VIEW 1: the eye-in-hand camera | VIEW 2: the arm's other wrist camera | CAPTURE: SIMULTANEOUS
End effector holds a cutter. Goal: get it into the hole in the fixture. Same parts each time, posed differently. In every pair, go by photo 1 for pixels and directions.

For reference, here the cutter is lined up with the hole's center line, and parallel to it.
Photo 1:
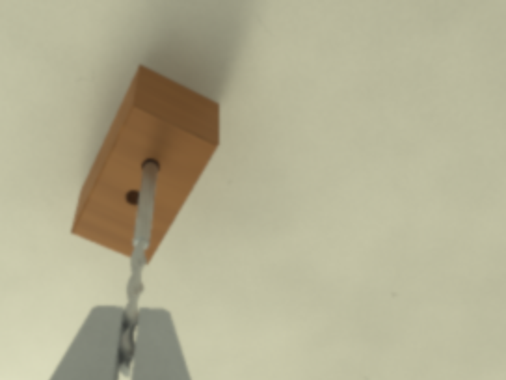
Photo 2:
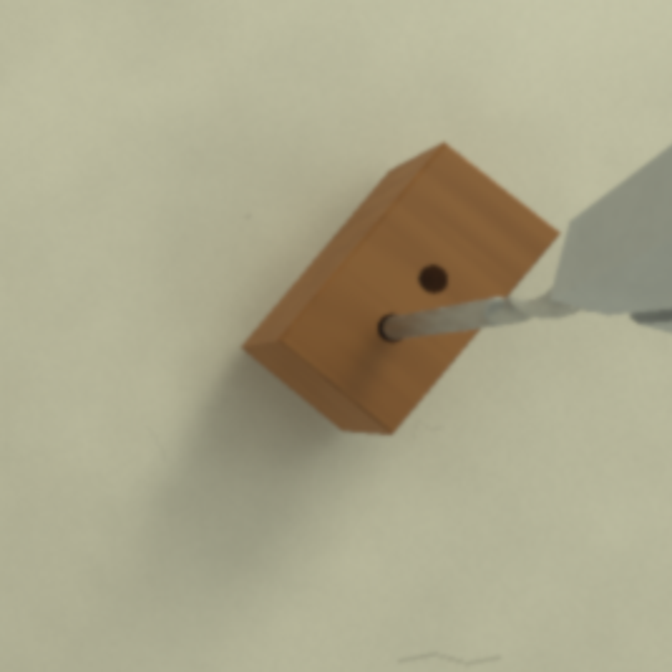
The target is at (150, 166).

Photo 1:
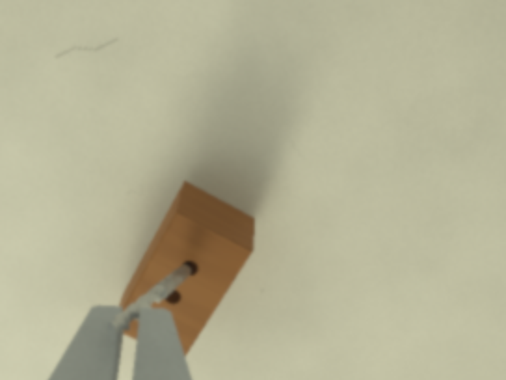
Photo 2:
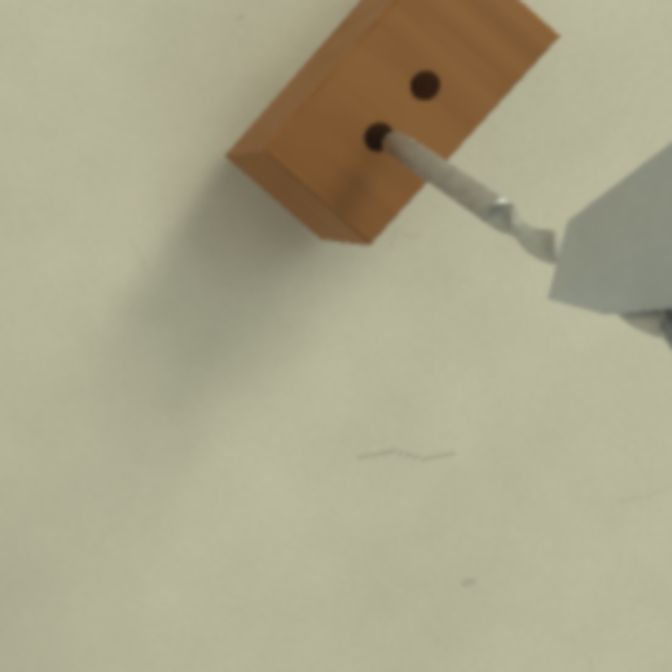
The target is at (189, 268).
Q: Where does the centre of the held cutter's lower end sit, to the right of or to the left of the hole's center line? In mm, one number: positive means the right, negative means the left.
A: -1.0

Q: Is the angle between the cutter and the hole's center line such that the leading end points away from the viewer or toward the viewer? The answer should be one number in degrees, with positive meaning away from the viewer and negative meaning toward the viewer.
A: 17

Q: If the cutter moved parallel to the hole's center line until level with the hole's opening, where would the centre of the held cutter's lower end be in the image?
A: (185, 266)

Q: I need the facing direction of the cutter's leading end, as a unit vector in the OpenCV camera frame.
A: [0.18, -0.28, 0.95]

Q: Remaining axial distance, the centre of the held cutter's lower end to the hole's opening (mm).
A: 2.6 mm

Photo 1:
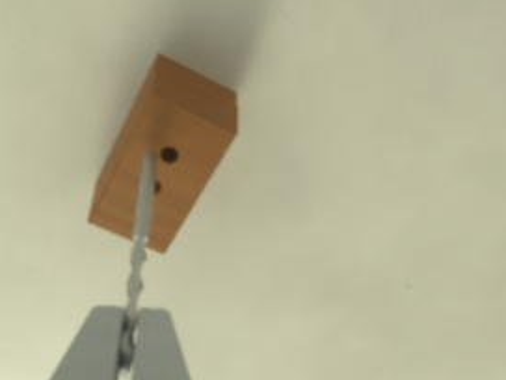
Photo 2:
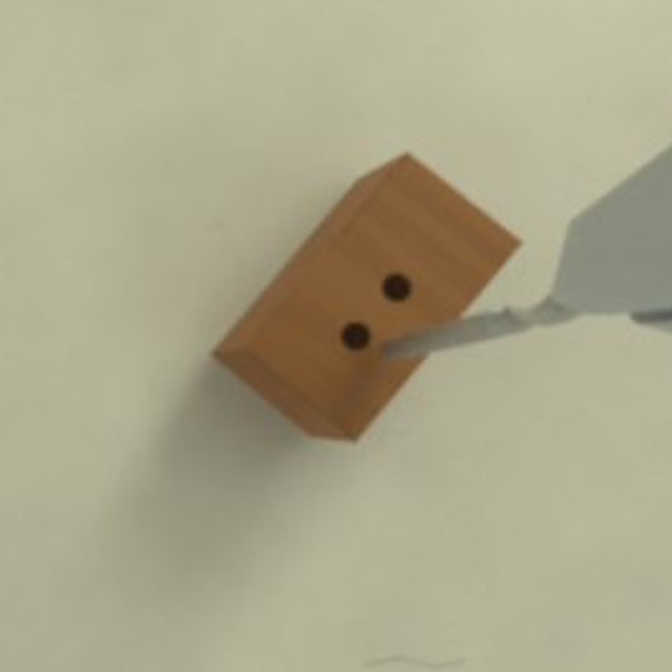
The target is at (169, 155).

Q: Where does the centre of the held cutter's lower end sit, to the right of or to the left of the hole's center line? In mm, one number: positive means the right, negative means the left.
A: -3.9

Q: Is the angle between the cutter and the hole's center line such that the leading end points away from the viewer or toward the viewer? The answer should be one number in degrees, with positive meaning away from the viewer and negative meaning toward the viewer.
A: -4

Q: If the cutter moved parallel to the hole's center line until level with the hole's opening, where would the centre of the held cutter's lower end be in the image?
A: (151, 149)

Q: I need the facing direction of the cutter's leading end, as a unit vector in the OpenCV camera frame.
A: [0.03, -0.76, 0.65]

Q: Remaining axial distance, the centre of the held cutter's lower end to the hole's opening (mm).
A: 2.2 mm

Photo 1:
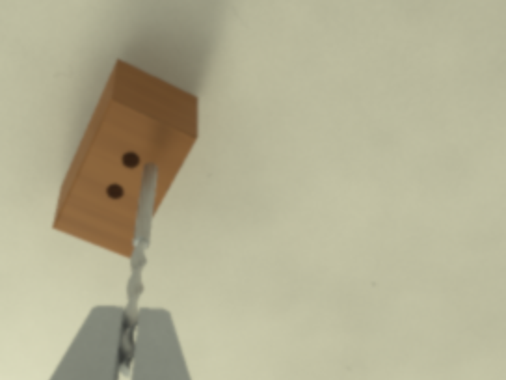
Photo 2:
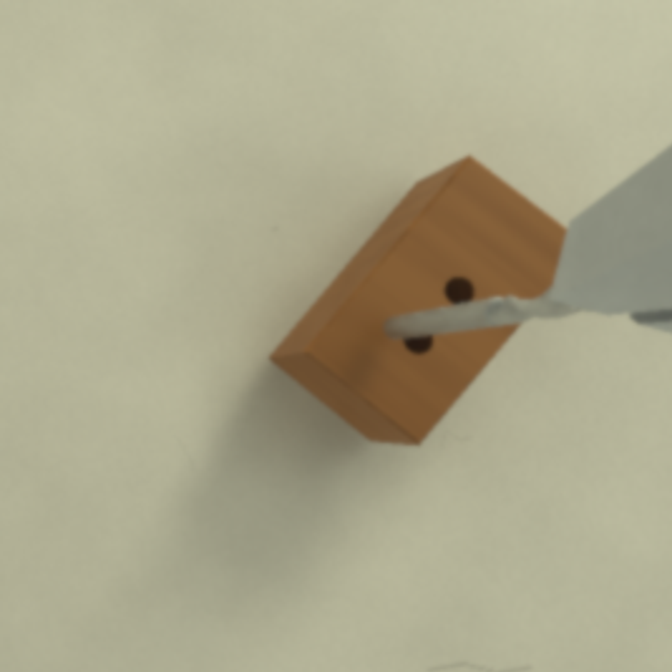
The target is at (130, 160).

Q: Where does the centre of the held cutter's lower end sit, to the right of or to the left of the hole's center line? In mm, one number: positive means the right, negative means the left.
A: 4.3

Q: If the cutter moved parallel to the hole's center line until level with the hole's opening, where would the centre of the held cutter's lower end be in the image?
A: (151, 161)

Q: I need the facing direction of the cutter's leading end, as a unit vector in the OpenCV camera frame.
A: [0.03, -0.71, 0.70]

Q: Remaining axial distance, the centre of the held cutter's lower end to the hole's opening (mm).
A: 2.5 mm

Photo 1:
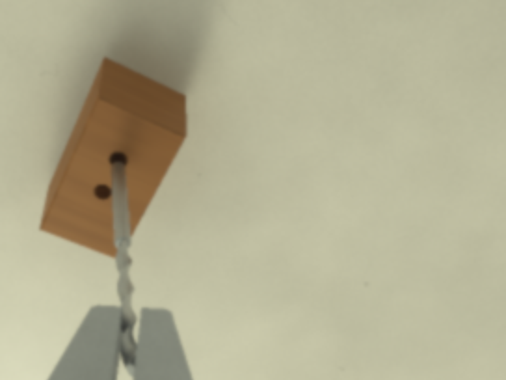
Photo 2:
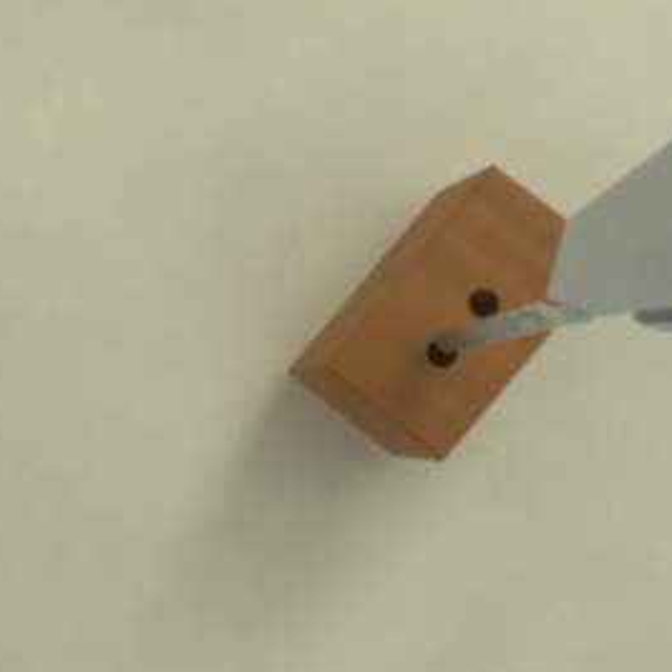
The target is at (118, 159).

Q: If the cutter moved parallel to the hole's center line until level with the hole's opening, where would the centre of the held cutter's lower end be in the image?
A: (118, 167)

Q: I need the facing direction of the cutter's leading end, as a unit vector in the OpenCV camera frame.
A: [-0.10, -0.71, 0.69]

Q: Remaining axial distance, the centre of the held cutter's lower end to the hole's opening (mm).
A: 0.3 mm

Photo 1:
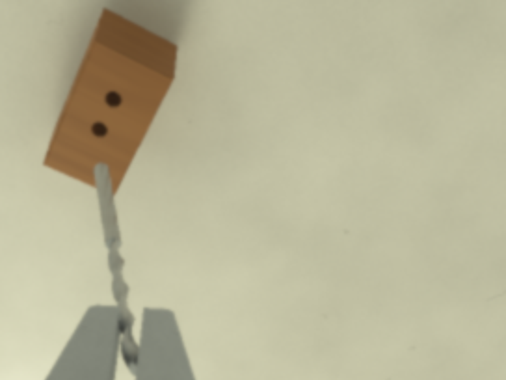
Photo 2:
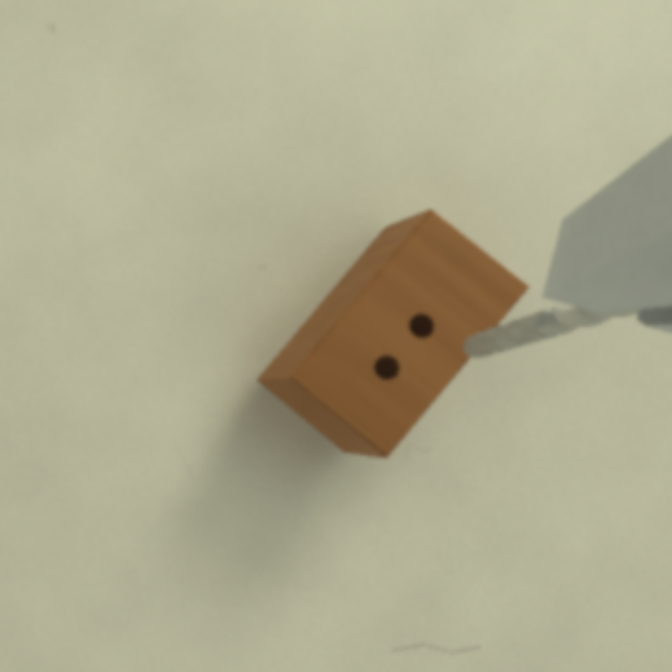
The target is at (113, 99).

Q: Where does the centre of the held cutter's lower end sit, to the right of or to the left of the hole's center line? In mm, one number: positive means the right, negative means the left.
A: 0.6

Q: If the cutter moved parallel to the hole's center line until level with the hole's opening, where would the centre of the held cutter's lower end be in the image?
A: (114, 107)

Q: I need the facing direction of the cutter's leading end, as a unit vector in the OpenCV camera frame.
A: [-0.17, -0.71, 0.69]

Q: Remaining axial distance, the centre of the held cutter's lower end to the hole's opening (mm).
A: 27.2 mm
